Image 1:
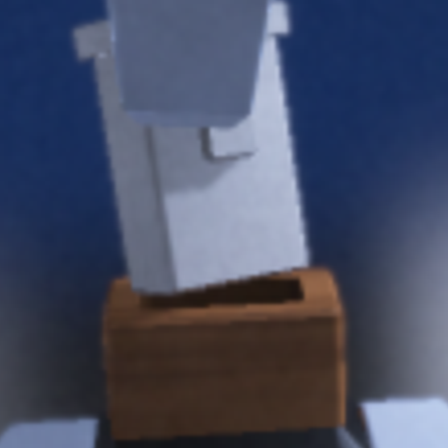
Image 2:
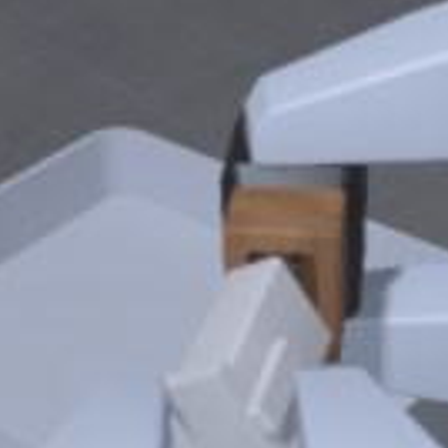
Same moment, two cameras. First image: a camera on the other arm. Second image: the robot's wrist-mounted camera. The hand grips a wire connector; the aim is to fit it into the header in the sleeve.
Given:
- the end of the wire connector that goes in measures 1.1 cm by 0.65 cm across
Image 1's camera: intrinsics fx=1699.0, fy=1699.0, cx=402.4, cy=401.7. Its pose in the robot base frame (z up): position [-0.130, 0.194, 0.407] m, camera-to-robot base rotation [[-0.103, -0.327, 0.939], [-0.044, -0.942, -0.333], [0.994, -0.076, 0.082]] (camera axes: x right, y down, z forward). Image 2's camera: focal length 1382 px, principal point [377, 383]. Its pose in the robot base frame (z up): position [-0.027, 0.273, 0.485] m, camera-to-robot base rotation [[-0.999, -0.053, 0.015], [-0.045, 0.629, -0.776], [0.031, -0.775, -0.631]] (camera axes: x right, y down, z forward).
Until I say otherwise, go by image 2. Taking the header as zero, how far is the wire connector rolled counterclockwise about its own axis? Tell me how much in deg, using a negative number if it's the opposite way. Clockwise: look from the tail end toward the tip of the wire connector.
+29
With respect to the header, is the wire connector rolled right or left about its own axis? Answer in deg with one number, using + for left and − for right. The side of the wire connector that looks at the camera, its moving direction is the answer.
+29
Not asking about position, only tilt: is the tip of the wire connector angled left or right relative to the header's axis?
right
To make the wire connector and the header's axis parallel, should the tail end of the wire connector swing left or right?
right
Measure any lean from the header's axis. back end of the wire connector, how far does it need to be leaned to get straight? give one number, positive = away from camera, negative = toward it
-7°
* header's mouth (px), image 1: [221, 293]
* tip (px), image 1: [220, 281]
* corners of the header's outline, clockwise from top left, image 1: [140, 284], [299, 276], [305, 302], [138, 310]
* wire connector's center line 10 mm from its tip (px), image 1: [198, 137]
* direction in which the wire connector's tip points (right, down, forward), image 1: [0.14, 0.98, 0.16]
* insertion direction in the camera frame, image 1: [0.02, 0.94, 0.33]
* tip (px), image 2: [280, 305]
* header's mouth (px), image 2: [282, 300]
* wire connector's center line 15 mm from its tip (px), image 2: [235, 408]
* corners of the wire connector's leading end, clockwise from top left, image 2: [224, 271], [279, 253], [335, 338], [281, 353]
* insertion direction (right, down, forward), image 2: [0.04, -0.61, 0.79]
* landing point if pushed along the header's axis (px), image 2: [281, 300]
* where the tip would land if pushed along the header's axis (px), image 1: [221, 292]
